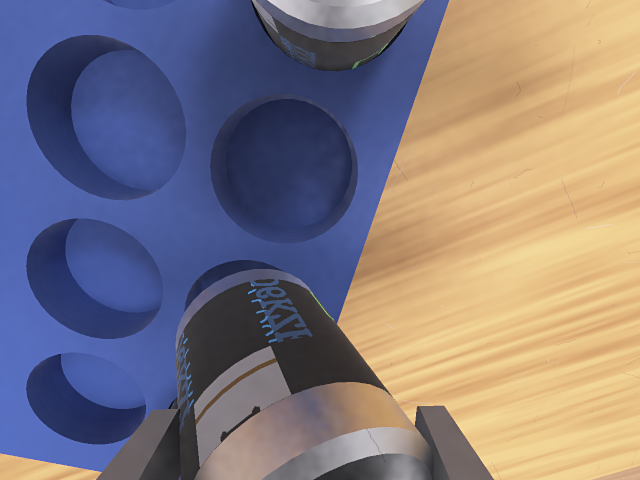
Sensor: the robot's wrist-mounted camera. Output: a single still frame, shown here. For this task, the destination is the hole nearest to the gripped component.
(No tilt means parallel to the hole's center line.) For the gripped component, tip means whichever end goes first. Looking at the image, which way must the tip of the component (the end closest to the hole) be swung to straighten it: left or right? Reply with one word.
right
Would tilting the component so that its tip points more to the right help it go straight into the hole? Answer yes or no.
yes
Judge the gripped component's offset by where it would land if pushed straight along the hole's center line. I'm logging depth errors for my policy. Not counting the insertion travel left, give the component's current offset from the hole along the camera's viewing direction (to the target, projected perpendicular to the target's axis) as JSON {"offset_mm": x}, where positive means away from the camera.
{"offset_mm": -5.4}
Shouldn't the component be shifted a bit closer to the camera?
No
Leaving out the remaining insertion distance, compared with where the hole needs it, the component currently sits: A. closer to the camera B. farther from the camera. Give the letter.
A
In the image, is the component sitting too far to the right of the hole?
Yes
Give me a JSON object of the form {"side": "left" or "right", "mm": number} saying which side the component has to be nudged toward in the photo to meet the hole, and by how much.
{"side": "left", "mm": 1.7}
